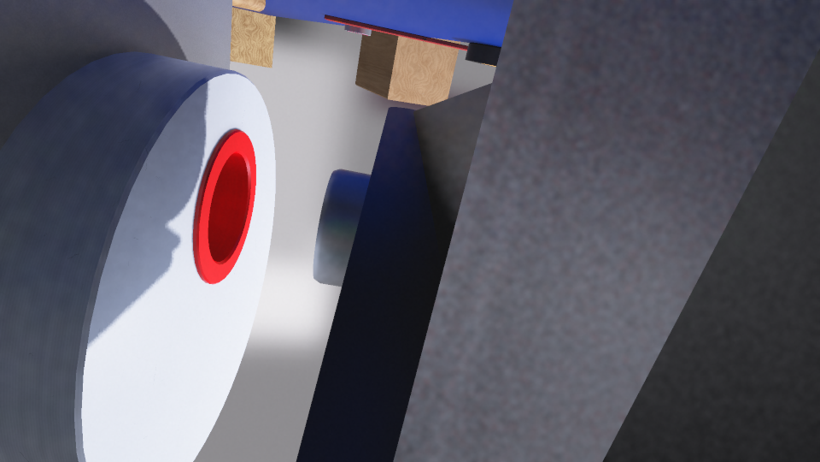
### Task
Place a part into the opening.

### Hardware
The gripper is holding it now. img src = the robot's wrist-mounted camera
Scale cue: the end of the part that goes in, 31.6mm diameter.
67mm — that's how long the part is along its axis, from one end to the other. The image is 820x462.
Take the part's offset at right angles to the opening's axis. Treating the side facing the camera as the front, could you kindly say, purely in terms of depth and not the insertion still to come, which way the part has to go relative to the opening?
Toward the back
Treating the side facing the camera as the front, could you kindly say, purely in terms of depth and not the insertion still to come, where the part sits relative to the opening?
In front of it
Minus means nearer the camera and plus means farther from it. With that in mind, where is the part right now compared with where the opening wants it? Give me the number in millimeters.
-9.9 mm
